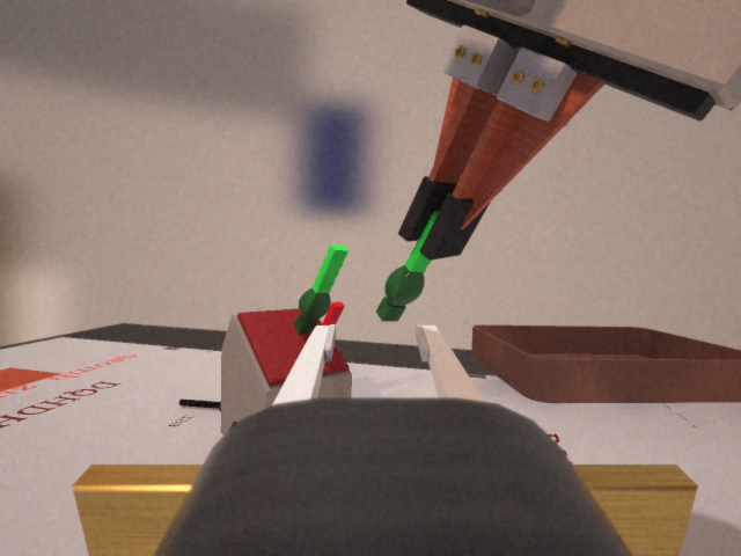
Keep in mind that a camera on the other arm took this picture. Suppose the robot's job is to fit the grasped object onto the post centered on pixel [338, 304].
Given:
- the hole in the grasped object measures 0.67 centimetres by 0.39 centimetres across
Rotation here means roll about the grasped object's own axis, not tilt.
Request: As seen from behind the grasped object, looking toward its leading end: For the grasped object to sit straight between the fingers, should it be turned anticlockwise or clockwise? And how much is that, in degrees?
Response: anticlockwise, 15°
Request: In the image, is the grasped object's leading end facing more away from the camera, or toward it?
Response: away
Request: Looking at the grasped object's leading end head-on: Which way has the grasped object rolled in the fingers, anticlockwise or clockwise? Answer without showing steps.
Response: anticlockwise
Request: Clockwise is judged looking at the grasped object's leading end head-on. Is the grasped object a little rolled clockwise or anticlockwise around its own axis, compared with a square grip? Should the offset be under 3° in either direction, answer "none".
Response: anticlockwise
